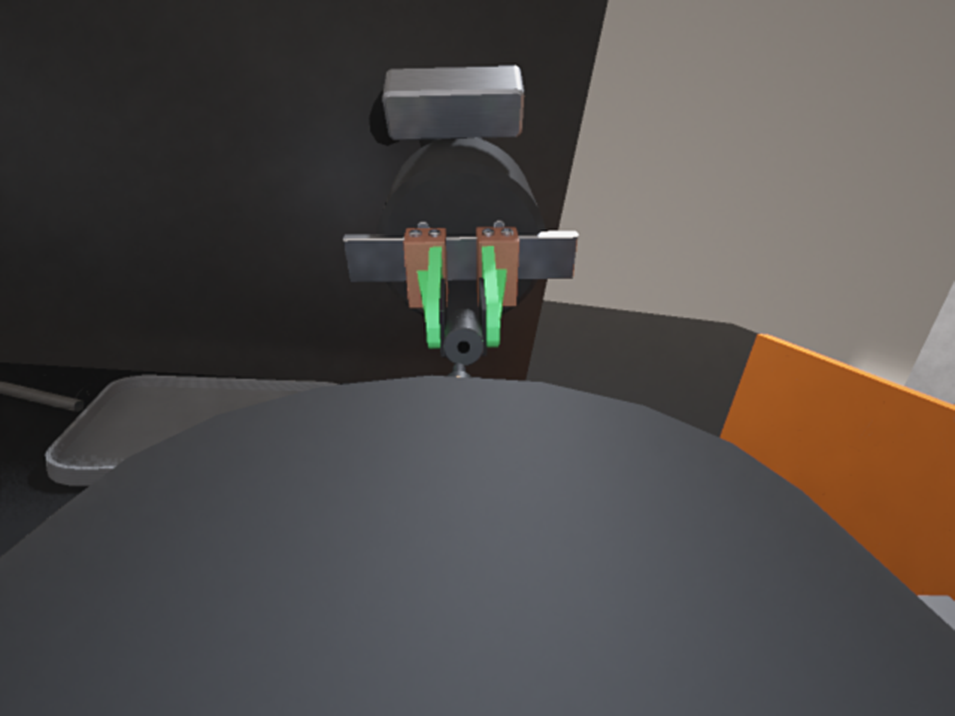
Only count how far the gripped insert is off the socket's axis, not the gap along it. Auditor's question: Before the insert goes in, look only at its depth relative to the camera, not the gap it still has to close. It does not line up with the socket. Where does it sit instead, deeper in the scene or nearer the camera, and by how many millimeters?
Deeper in the scene, 1.8 mm

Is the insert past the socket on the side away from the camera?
Yes

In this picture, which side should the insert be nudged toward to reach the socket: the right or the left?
It should be nudged toward the right.

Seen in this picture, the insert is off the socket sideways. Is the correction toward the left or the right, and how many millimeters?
Toward the right, 1.5 mm
